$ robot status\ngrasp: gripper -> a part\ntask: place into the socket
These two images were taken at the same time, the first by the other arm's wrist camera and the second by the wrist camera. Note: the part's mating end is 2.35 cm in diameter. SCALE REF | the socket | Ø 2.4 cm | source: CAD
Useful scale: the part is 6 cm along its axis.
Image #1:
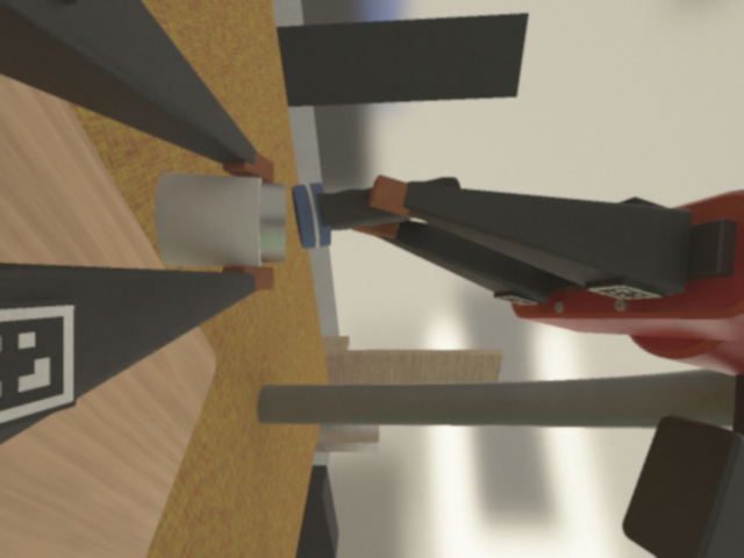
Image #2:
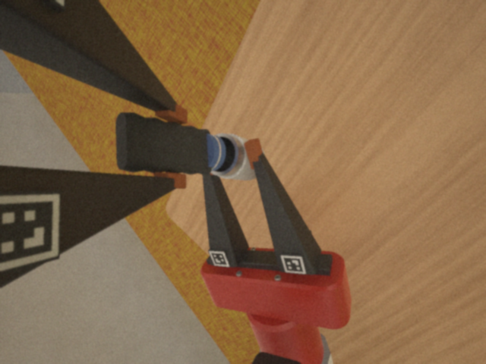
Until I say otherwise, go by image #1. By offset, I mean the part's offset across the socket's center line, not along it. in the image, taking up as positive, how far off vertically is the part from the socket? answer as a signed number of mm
+2.2 mm
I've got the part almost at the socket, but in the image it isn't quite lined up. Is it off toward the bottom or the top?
top
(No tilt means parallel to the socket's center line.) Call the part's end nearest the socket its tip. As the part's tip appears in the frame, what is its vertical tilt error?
Tip tilted down
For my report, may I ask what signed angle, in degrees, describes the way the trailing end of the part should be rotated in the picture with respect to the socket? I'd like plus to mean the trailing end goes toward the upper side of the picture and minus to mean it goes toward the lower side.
-10°
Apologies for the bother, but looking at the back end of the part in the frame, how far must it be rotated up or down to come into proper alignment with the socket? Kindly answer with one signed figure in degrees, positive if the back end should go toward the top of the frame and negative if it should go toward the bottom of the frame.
-10°
